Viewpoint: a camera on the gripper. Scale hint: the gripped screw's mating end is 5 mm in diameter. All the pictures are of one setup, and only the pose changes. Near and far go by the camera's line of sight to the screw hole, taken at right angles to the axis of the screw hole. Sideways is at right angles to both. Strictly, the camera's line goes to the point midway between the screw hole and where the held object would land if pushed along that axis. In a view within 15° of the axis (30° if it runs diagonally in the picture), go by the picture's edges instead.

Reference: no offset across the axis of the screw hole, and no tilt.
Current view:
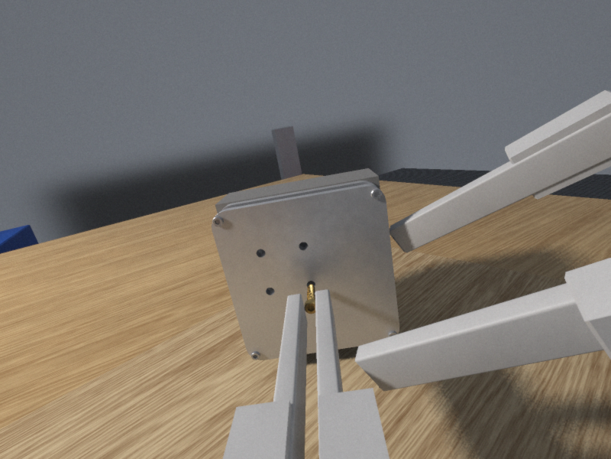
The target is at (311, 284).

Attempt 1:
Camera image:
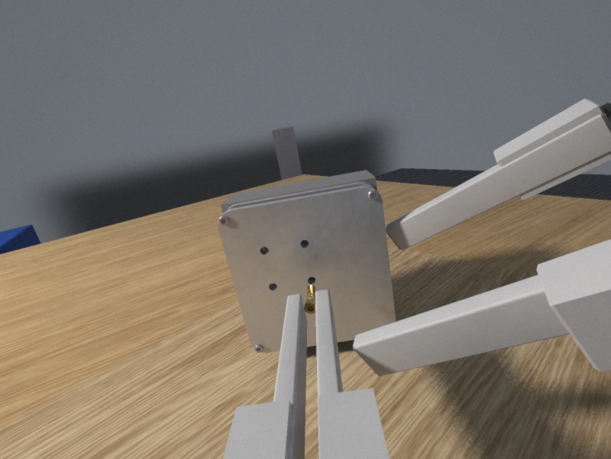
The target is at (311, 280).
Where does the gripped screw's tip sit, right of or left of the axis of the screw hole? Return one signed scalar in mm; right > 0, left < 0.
0
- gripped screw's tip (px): (311, 287)

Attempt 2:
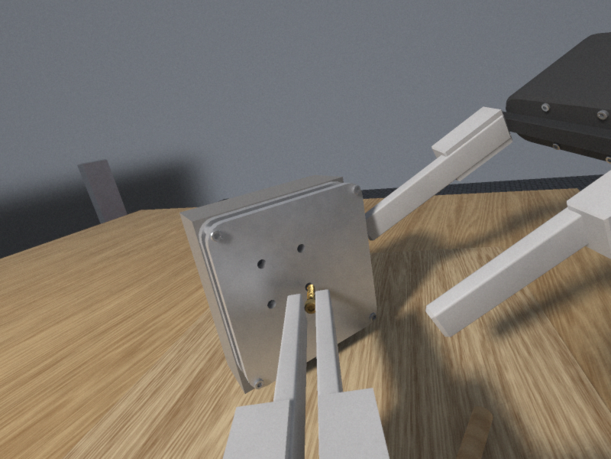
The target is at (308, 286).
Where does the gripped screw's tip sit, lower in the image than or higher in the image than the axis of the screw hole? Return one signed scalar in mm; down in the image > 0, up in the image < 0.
0
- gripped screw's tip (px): (311, 287)

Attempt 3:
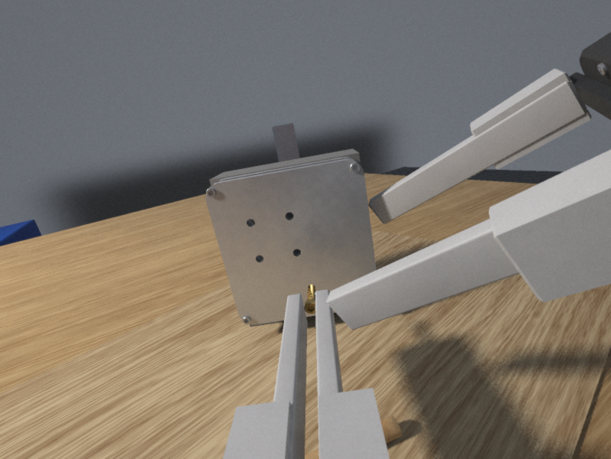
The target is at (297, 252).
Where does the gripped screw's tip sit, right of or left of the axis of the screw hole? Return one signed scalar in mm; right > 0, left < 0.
11
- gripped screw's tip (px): (311, 287)
